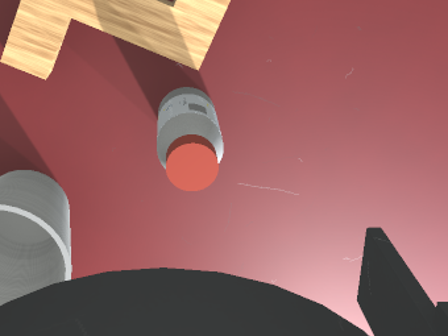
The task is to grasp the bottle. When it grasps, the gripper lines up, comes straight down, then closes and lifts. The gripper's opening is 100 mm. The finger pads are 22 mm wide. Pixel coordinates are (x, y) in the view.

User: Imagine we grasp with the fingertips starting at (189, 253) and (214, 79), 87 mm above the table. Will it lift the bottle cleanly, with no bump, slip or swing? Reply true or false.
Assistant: false
